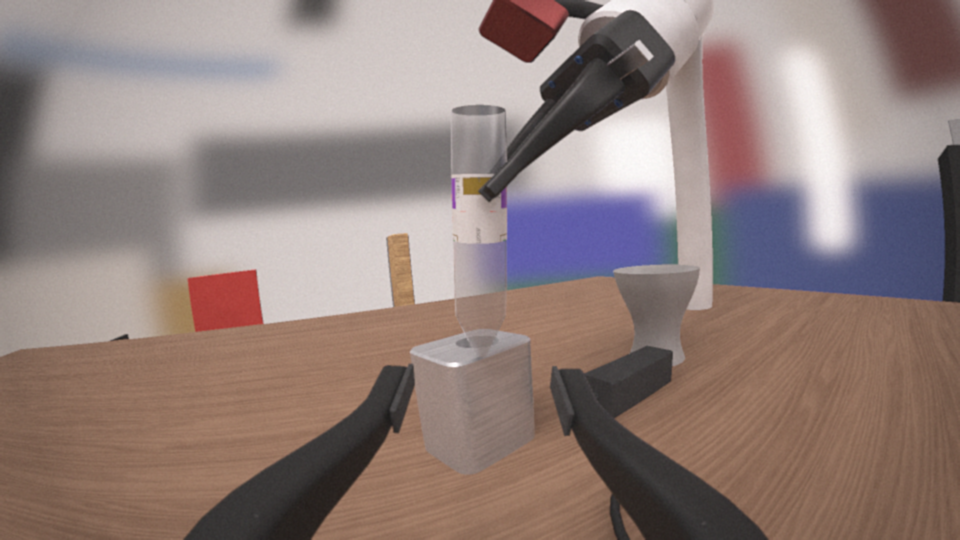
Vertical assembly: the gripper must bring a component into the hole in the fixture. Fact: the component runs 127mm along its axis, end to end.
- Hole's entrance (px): (477, 341)
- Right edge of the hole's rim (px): (499, 339)
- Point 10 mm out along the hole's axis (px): (476, 326)
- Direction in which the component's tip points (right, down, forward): [0.01, 0.97, 0.26]
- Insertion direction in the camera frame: [0.08, 0.99, 0.08]
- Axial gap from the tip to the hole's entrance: 1.9 mm
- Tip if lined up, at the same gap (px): (477, 338)
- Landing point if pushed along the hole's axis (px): (481, 357)

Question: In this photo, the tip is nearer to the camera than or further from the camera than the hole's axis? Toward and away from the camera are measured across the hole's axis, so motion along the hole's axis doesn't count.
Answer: Nearer

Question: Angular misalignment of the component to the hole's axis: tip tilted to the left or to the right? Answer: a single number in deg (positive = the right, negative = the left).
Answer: -4

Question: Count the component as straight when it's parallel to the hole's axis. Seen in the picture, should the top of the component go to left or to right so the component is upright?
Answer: left

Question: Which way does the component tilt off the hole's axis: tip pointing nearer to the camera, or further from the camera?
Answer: Further

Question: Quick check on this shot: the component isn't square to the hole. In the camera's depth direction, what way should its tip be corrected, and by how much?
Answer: Toward the camera, 10°
